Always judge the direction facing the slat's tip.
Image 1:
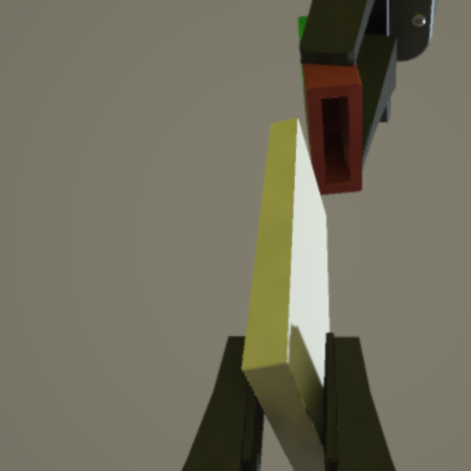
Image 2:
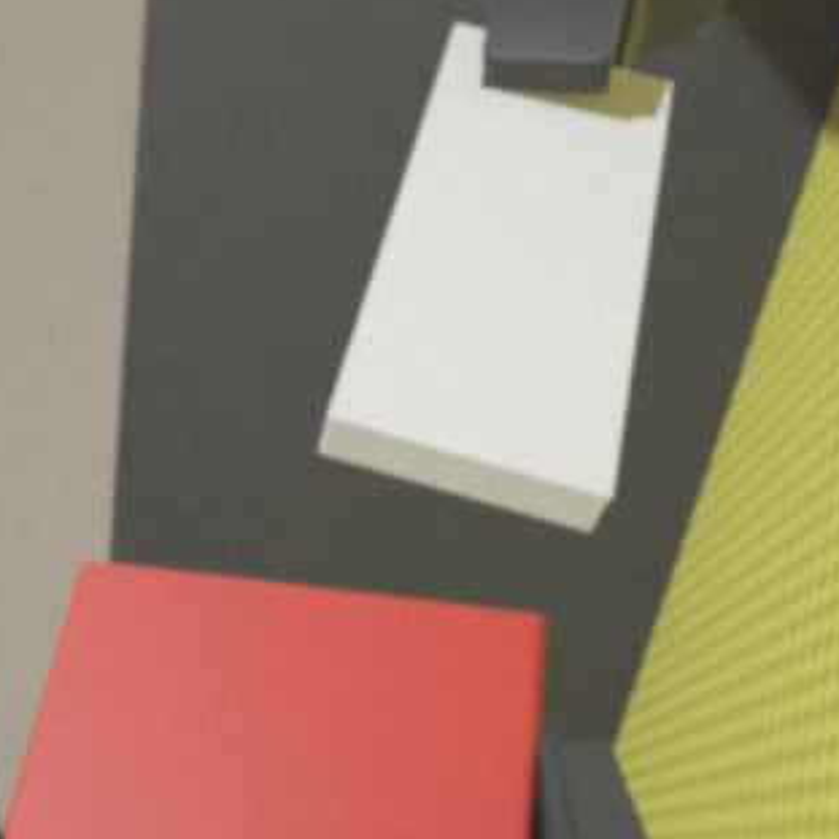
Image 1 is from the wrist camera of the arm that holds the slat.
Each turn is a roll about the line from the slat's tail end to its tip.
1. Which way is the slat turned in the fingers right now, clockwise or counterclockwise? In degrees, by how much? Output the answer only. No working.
clockwise, 14°

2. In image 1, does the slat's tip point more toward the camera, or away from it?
away

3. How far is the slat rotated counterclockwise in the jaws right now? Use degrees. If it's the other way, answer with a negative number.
-14
